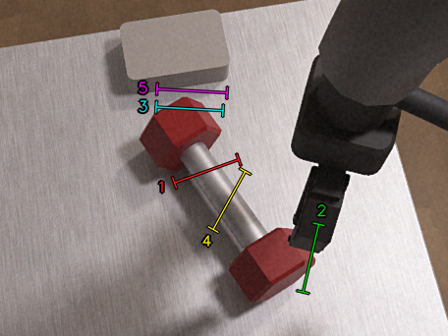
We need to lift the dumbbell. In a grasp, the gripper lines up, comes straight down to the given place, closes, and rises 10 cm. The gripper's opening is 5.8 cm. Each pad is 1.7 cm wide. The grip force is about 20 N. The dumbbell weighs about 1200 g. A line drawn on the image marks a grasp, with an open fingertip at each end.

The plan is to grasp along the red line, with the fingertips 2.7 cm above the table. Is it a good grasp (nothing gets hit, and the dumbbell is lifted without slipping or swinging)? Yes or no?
No
